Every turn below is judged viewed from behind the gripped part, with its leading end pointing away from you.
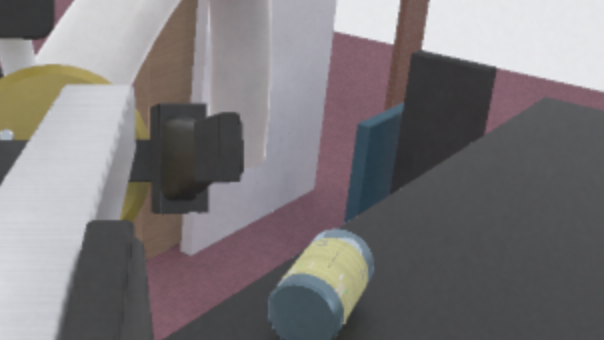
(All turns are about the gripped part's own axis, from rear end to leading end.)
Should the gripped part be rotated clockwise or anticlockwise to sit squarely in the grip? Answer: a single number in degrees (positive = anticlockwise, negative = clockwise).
0
